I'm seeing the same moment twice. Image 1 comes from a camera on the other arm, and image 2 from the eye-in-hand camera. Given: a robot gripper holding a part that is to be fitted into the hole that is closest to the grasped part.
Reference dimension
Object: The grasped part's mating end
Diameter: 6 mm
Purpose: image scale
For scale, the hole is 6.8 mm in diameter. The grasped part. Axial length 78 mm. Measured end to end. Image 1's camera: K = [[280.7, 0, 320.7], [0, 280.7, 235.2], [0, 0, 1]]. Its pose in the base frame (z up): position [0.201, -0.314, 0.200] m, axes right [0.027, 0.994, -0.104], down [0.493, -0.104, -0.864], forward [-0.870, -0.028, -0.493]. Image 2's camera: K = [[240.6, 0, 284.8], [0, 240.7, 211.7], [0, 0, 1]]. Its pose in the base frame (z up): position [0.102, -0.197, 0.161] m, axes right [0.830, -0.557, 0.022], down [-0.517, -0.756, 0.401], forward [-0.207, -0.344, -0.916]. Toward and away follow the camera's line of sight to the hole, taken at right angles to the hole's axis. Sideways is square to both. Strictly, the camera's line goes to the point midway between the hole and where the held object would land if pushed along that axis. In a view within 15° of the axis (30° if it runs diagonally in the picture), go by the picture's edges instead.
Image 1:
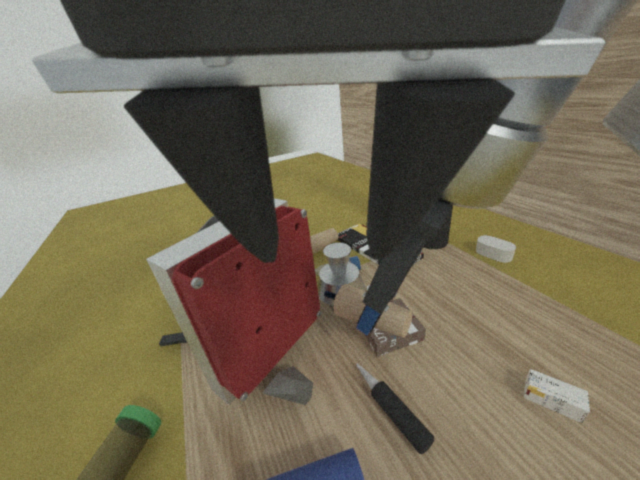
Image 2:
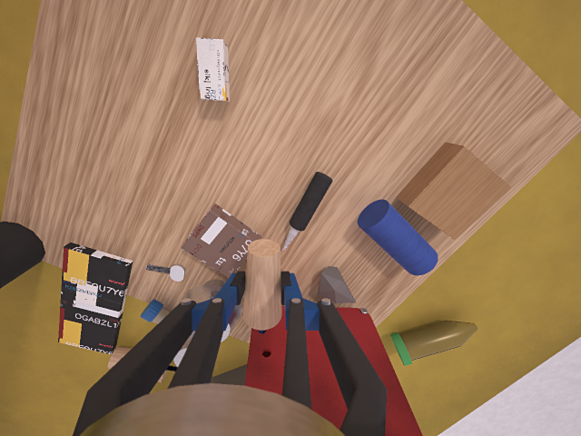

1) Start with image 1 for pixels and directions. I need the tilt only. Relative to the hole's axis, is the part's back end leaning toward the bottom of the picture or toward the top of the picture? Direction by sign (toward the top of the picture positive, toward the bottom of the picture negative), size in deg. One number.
0.8
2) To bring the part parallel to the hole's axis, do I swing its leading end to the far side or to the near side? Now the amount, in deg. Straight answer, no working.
Near side, 1.1°
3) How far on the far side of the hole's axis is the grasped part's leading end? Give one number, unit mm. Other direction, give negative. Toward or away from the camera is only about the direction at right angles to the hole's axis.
7
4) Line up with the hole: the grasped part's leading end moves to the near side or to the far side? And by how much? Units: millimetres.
Near side, 7 mm
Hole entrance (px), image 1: (307, 285)
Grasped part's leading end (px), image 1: (325, 293)
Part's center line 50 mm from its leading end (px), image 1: (374, 311)
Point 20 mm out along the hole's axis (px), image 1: (324, 292)
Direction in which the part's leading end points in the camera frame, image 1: [-0.81, -0.19, 0.56]
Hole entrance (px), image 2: (266, 352)
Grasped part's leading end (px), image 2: (262, 330)
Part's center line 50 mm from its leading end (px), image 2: (263, 281)
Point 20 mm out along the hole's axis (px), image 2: (267, 334)
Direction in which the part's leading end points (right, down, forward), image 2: [-0.06, 0.91, 0.42]
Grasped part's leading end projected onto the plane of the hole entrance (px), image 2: (261, 346)
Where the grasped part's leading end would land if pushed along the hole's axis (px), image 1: (310, 287)
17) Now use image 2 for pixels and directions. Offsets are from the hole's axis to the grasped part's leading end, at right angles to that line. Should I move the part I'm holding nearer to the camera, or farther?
I should move it nearer.
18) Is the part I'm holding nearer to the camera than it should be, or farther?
It's farther than it should be.
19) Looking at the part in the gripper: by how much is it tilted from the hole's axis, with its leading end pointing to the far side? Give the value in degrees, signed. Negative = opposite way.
1.4
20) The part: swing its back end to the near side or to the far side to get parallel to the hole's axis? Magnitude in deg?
Far side, 1.4°
